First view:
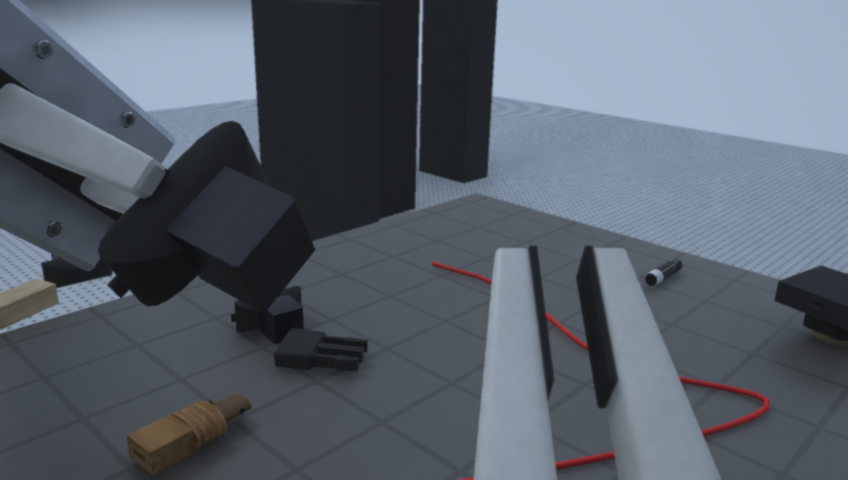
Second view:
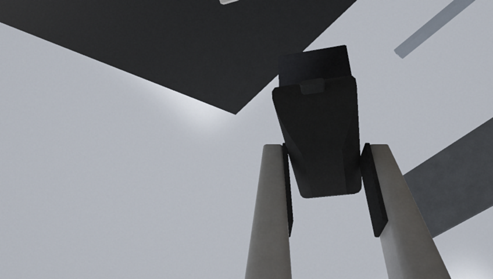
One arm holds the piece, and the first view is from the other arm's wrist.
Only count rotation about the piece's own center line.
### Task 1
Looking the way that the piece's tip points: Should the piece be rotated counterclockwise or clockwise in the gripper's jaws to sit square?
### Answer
clockwise
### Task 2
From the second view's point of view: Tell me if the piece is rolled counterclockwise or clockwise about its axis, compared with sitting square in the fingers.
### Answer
counterclockwise
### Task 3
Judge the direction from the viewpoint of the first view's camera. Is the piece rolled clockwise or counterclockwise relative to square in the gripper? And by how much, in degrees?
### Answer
clockwise, 14°
